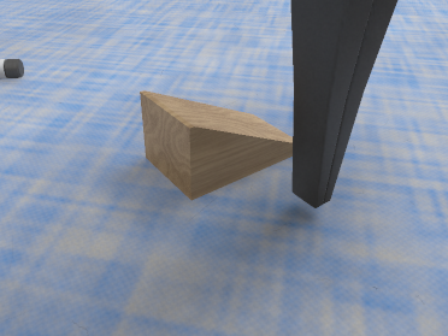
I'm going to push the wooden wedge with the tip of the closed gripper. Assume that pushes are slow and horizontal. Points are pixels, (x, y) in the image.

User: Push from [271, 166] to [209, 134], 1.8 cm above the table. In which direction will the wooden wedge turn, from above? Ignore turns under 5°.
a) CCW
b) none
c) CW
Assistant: c
